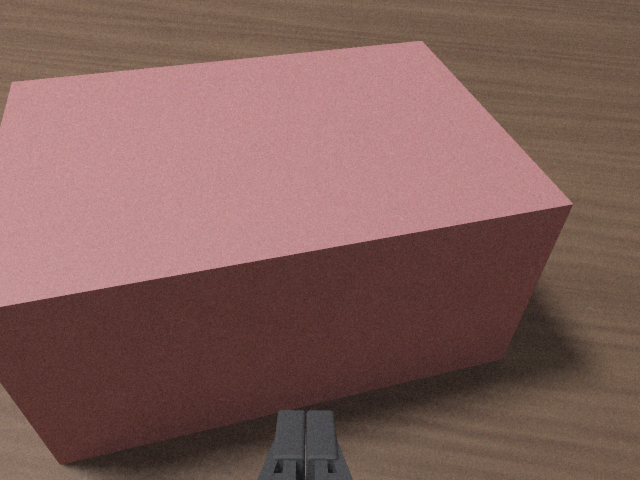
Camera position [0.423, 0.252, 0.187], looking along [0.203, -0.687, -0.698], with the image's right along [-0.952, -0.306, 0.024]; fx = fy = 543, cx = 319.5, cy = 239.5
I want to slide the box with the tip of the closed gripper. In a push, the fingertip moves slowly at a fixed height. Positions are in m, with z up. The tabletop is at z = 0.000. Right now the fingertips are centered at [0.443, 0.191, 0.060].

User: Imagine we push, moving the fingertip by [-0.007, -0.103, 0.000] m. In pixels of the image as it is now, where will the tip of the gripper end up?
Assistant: [412, 184]

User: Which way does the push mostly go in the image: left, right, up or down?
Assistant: up

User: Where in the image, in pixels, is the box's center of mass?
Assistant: [264, 224]

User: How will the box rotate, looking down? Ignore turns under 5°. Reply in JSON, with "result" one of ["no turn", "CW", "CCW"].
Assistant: {"result": "CCW"}

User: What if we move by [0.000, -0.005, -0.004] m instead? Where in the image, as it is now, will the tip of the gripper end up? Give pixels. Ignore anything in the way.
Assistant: [312, 413]

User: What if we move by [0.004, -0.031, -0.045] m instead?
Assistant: [322, 403]
